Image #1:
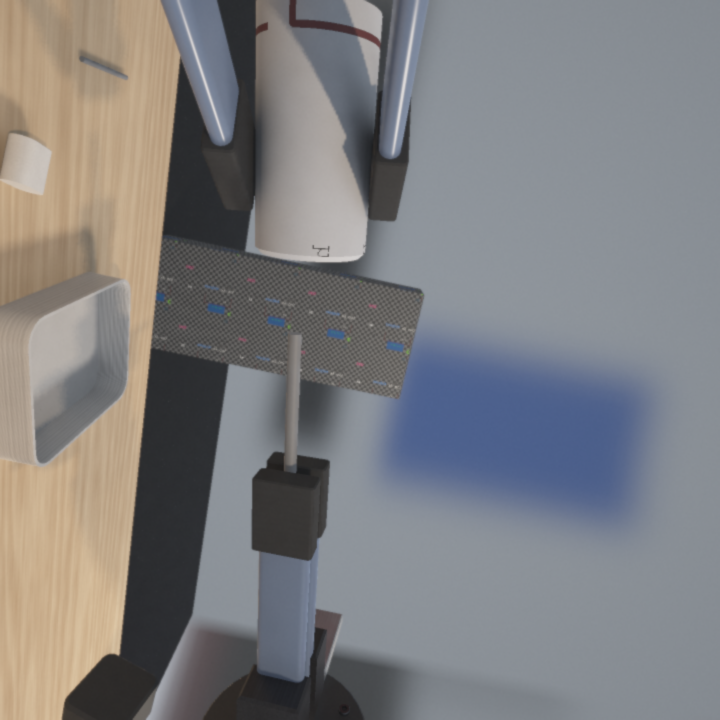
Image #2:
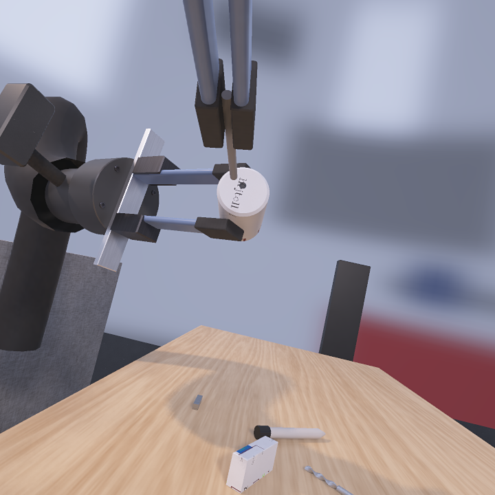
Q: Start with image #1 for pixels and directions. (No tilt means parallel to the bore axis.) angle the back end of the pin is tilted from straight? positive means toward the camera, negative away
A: +2.3°
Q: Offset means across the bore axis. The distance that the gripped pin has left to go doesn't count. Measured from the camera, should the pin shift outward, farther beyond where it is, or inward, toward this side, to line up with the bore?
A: Outward
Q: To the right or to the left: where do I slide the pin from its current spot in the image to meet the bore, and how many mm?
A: To the right, 7.0 mm
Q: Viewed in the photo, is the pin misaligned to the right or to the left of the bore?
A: Left
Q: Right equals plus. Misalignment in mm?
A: -7.0 mm
